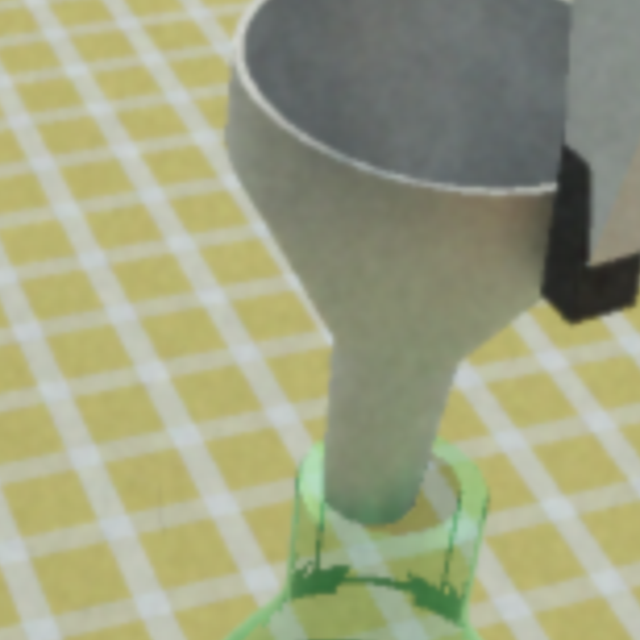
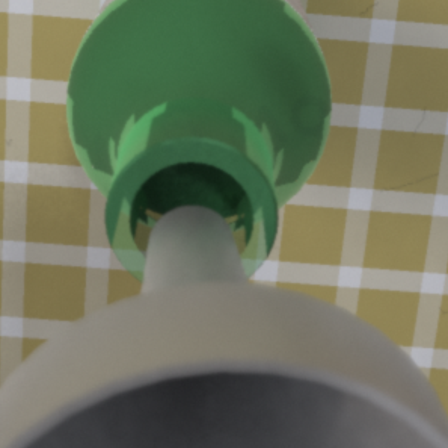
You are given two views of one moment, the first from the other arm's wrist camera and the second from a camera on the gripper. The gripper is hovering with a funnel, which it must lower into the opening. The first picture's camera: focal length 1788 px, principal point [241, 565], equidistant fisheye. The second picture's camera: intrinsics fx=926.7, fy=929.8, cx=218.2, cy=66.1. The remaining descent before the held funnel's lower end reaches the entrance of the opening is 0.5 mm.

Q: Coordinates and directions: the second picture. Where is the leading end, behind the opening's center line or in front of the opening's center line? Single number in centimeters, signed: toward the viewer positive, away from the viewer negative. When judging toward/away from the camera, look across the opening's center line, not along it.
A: -0.31

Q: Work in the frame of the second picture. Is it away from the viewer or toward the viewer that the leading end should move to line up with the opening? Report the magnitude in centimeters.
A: Toward, 0.31 cm

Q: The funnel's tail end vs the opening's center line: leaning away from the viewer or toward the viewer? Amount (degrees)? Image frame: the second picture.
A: 0°
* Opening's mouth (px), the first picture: [393, 486]
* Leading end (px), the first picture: [369, 489]
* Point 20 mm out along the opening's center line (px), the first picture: [413, 347]
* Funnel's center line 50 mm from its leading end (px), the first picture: [439, 121]
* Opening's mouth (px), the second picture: [191, 220]
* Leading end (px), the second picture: [191, 245]
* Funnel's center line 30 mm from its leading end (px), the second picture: [203, 385]
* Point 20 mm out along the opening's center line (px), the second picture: [186, 300]
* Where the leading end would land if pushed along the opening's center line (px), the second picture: [191, 243]
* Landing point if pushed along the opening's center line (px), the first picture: [368, 493]
